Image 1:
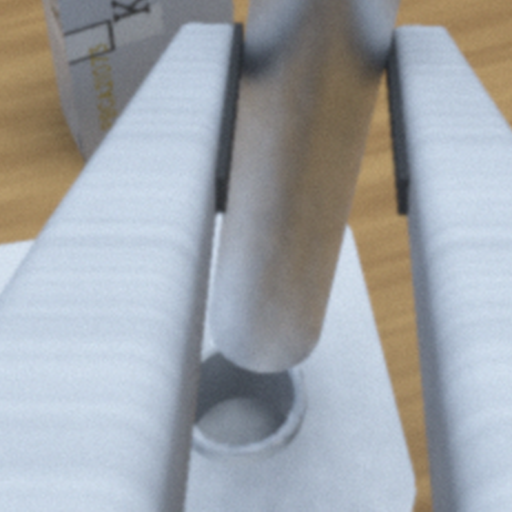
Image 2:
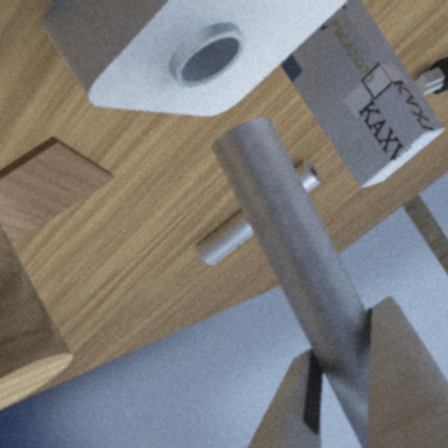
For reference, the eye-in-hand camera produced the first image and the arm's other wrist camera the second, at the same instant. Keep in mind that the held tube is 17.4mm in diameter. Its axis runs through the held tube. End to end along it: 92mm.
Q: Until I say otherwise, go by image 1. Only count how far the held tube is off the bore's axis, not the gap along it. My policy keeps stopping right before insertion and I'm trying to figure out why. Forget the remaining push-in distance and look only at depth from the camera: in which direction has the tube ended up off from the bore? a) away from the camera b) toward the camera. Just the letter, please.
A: a
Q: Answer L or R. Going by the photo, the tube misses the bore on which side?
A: R
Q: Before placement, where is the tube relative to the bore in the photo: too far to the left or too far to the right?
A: It's too far to the right.
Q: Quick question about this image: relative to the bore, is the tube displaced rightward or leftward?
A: It's displaced rightward.
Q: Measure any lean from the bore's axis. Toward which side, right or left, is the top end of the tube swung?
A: right
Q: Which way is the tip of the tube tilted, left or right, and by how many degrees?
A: Left, 6.4 degrees
